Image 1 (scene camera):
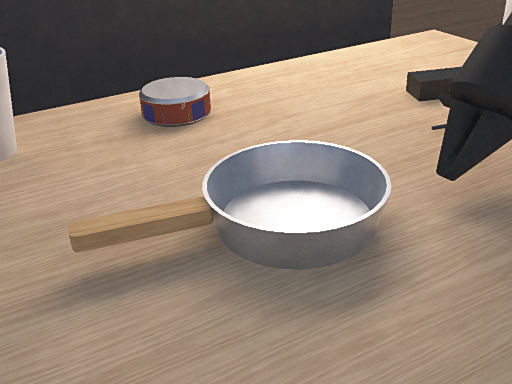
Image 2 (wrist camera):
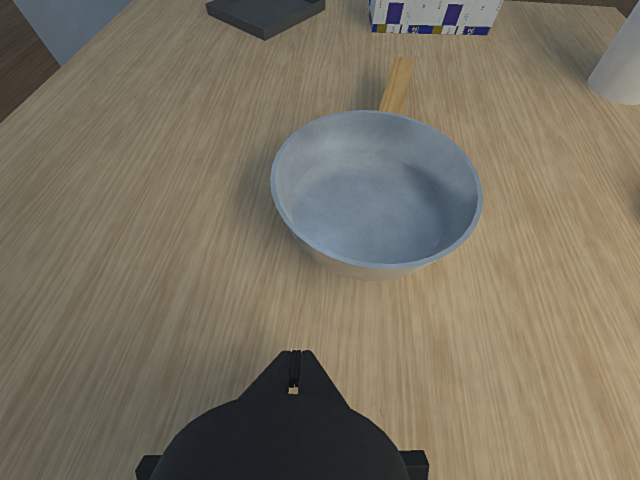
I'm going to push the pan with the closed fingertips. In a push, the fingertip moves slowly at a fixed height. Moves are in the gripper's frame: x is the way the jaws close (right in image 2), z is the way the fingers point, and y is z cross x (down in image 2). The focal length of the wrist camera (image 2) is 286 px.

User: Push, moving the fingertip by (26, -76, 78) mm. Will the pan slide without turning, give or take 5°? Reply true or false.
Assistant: false

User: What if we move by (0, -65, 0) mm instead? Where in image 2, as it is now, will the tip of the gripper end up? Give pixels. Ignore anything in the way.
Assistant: (294, 241)

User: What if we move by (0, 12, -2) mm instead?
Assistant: (296, 375)
